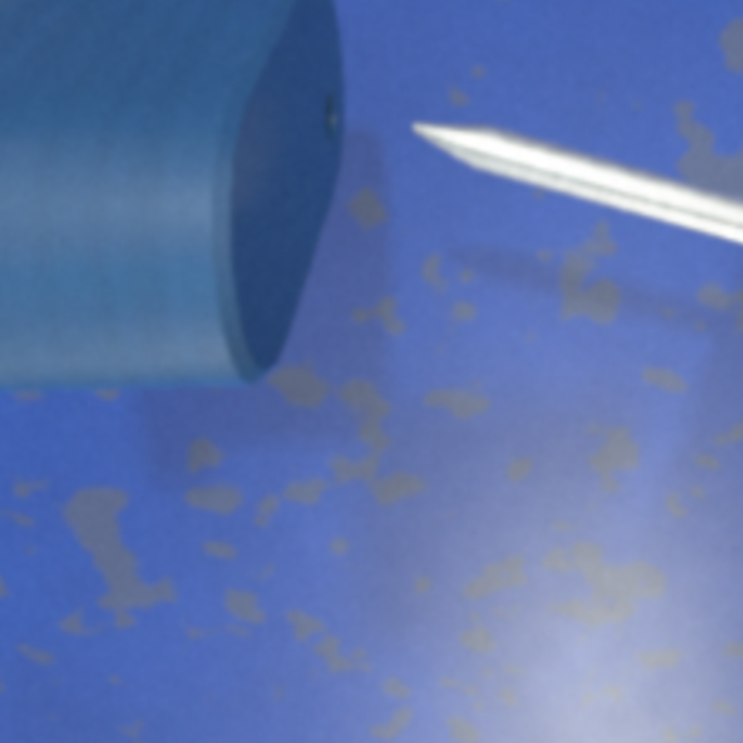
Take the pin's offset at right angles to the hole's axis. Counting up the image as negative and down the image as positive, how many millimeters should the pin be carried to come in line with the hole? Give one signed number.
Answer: -1.1 mm

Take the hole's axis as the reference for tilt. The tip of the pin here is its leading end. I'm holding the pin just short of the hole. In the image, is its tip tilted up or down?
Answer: Up

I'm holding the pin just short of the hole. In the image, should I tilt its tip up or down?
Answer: Down

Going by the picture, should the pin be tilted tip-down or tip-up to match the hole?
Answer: tip-down

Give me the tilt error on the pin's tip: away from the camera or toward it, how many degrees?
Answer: Toward the camera, 10°
